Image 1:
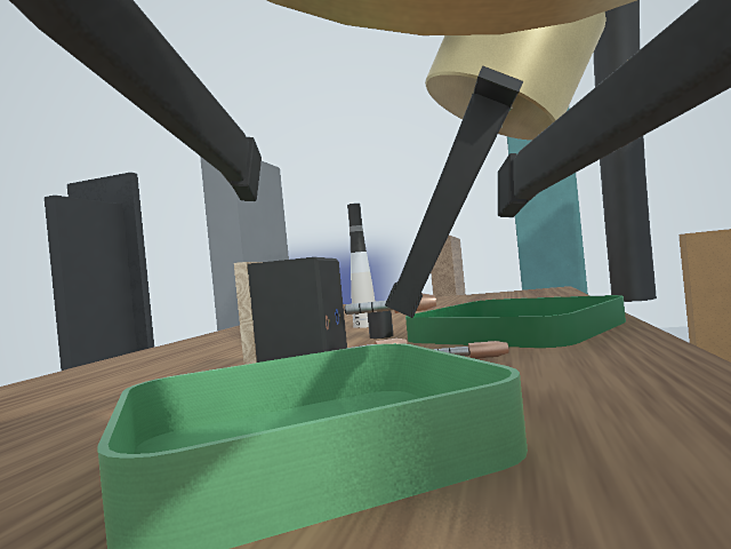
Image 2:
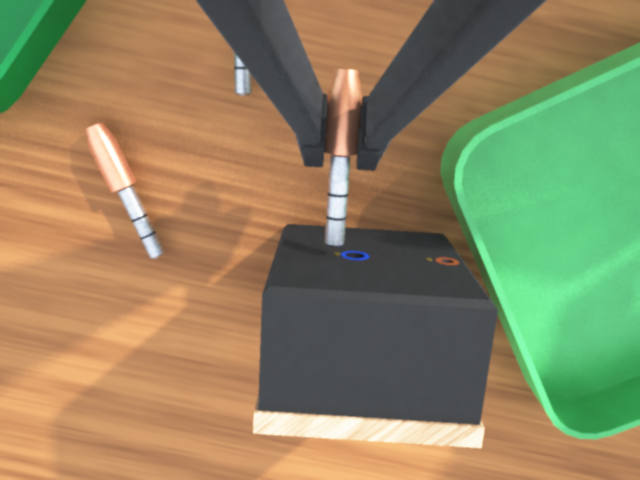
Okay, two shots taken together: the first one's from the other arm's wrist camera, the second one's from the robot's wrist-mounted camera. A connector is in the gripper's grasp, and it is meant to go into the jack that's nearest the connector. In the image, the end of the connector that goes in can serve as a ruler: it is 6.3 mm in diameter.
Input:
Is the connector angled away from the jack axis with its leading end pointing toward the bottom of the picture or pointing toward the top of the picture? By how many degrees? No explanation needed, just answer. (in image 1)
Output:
Down, 0.7°

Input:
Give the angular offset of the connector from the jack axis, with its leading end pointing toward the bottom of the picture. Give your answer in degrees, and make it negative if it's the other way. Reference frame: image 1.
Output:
0.7

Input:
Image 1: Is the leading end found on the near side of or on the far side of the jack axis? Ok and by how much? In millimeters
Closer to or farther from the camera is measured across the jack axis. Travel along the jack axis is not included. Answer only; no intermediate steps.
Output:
Far side, 7.0 mm
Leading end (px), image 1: [345, 309]
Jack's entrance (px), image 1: [337, 316]
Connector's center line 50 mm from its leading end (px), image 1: [427, 301]
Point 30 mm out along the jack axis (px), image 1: [387, 312]
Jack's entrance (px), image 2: [355, 255]
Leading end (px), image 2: [334, 245]
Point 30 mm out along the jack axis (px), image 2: [362, 165]
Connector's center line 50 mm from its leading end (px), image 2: [345, 86]
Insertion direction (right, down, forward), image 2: [-0.06, 0.96, 0.27]
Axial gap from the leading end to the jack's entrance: 4.0 mm
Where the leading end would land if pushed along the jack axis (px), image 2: [333, 256]
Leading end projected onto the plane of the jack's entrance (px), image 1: [338, 310]
